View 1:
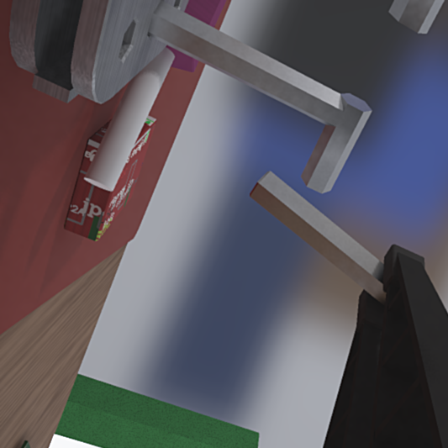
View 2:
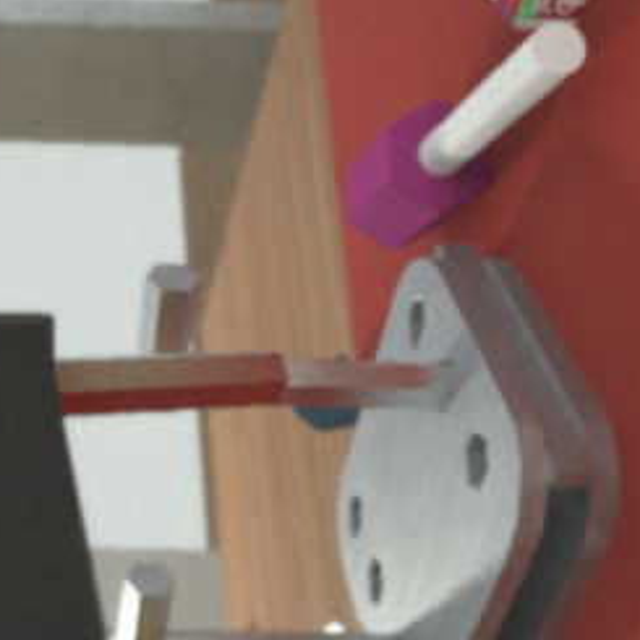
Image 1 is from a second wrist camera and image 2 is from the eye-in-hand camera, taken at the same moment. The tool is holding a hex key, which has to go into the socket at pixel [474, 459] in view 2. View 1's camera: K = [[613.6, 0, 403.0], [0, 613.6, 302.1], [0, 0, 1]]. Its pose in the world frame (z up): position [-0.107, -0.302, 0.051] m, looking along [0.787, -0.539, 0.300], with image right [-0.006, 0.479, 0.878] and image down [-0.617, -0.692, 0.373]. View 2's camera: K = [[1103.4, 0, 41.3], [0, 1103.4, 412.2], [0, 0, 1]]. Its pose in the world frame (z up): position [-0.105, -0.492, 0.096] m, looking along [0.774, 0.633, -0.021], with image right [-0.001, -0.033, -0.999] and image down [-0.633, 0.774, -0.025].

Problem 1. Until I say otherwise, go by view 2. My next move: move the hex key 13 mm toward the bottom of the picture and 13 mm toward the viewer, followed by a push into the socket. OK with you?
Not yet. That move goes the wrong way. Swing the hex key's tail end 4.4° toward the top of the picture and 18.1° away from the viewer, pivoting on its tip. Shift the hex key 13 mm toward the bottom of the picture and 13 mm away from the viewer. Then slide it straight in.
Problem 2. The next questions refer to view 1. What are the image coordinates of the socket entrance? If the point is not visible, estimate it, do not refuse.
(129, 40)
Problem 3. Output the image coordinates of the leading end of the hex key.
(259, 183)
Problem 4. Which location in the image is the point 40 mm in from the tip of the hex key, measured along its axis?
(379, 280)
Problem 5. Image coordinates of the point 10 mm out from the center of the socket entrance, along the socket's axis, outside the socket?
(172, 61)
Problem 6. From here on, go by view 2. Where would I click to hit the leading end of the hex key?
(275, 377)
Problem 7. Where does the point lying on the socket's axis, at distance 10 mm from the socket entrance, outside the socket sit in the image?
(418, 458)
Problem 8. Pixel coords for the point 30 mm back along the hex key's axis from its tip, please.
(104, 385)
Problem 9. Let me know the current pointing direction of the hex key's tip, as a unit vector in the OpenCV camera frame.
[0.94, -0.05, 0.33]
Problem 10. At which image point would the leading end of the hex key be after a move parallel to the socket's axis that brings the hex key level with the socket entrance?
(510, 383)
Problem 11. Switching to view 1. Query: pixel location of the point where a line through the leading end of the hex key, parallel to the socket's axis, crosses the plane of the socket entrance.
(107, 114)
